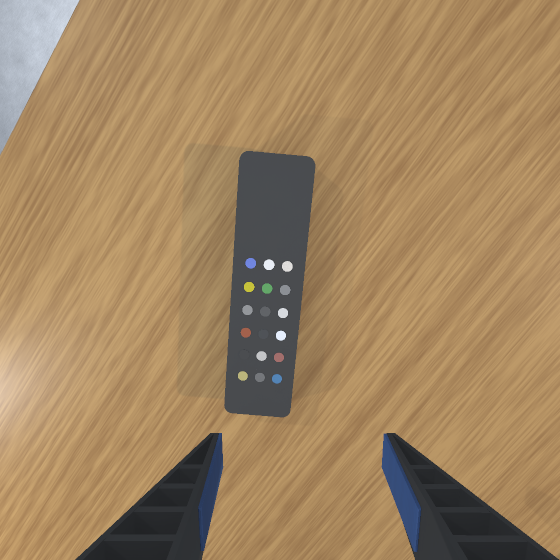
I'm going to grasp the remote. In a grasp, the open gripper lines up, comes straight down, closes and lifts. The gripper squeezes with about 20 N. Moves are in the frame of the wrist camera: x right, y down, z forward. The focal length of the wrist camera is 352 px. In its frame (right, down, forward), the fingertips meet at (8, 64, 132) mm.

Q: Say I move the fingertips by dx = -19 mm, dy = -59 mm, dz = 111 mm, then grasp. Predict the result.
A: It's held firmly, and lifts cleanly.
